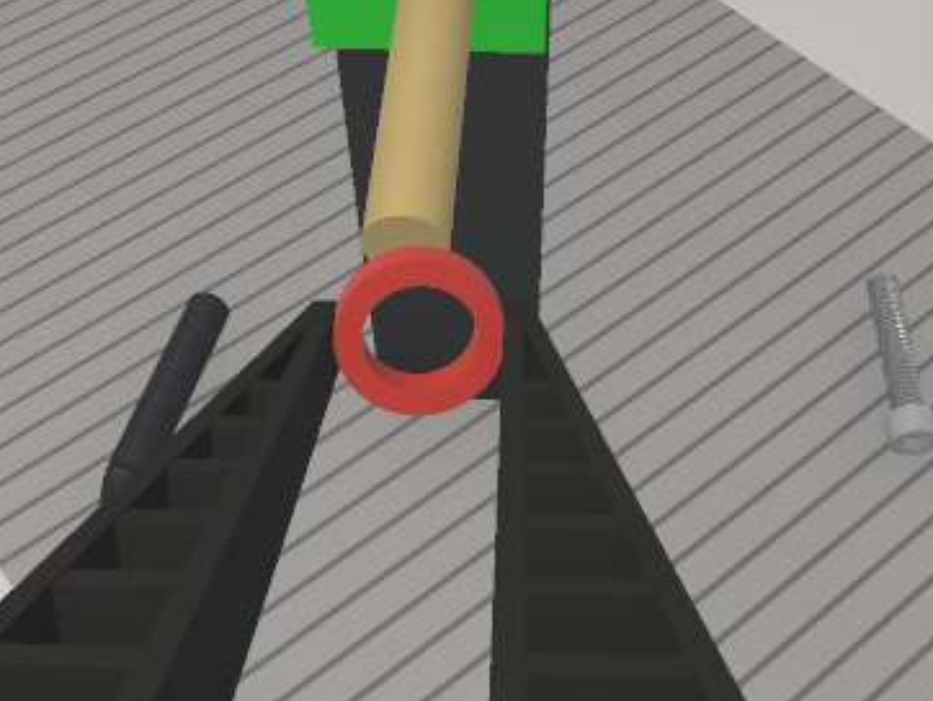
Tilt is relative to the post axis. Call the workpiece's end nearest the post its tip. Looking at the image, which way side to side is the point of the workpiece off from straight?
Left
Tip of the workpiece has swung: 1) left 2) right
1
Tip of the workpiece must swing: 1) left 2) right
2
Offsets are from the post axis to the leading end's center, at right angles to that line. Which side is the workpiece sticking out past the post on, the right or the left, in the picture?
right
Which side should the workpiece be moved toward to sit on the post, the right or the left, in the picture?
left
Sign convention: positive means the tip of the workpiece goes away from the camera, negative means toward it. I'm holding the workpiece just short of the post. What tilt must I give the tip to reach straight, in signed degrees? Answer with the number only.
-28
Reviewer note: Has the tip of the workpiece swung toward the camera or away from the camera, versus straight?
The tip has swung 28° away from the camera.
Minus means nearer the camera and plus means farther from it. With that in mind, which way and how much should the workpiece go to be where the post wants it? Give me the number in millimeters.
+3.5 mm
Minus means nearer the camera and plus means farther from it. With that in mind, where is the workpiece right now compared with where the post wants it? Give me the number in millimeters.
-3.5 mm
